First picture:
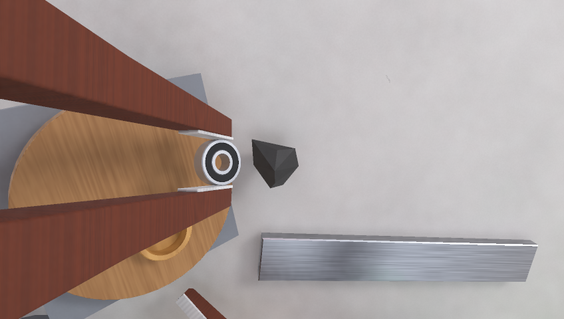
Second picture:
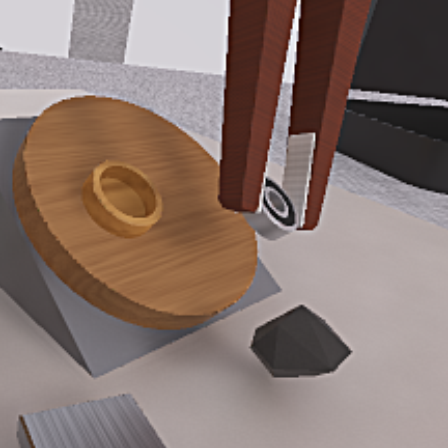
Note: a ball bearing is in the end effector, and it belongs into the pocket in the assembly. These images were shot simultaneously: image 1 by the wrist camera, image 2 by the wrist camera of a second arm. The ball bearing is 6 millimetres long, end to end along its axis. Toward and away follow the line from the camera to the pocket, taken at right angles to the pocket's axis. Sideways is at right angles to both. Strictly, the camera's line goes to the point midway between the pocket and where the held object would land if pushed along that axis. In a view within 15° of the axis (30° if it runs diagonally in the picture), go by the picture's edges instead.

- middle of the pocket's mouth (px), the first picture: x=165, y=233
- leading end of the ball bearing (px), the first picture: x=214, y=162
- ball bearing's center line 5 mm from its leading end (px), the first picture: x=221, y=162
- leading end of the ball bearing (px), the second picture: x=258, y=212
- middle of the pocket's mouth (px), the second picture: x=128, y=191
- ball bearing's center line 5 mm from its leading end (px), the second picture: x=274, y=202
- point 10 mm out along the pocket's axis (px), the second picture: x=148, y=168
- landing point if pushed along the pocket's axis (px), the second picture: x=225, y=237
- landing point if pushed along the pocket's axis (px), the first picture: x=198, y=158
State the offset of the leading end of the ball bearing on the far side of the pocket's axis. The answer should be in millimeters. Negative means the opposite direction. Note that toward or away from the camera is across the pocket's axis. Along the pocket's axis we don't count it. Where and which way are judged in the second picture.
+16.4
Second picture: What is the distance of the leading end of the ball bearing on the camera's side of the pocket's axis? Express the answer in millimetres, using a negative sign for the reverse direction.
-16.4
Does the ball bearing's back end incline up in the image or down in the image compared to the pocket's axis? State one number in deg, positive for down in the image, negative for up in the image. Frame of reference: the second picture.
+8
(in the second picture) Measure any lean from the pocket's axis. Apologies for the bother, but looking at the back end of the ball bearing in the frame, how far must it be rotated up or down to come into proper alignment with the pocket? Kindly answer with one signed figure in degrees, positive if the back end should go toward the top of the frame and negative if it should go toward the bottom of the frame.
+8°
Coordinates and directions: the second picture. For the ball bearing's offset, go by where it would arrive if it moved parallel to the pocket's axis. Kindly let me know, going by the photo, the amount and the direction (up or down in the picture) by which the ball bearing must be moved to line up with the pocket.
Up, 28.1 mm
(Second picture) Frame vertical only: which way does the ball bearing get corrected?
Toward the top
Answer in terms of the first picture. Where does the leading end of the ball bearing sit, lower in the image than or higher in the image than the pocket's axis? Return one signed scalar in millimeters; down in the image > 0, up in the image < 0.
-32.3
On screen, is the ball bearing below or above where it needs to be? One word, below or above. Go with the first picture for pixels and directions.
above
